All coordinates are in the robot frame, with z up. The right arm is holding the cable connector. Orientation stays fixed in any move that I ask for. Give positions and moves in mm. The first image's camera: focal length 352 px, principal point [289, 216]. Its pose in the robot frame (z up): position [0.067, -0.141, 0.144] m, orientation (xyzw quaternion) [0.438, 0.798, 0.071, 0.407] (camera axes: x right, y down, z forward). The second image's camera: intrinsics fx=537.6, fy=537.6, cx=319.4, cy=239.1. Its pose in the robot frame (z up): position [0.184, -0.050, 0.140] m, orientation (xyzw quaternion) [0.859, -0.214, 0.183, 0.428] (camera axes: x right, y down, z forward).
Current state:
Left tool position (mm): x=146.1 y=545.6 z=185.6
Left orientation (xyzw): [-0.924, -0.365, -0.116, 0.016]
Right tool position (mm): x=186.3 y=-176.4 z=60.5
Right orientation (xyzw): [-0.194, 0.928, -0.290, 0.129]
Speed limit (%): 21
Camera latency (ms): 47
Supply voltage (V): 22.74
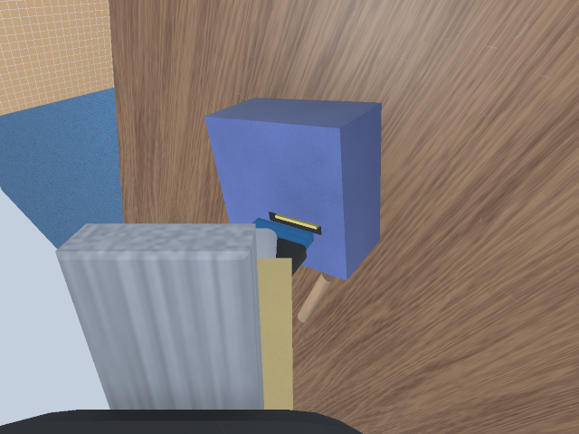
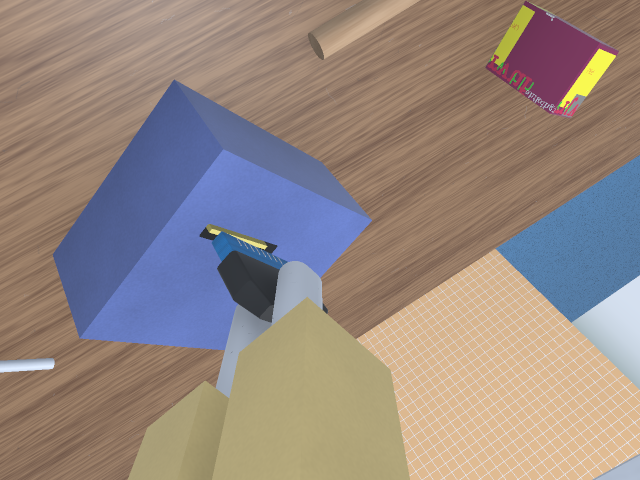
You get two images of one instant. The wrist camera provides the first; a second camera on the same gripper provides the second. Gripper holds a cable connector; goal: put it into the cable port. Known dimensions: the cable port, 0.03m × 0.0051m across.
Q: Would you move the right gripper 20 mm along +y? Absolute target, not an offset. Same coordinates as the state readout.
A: x=186.3 y=-156.4 z=60.5

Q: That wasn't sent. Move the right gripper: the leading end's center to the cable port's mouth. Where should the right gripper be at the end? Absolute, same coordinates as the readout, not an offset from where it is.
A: x=185.3 y=-175.5 z=55.1
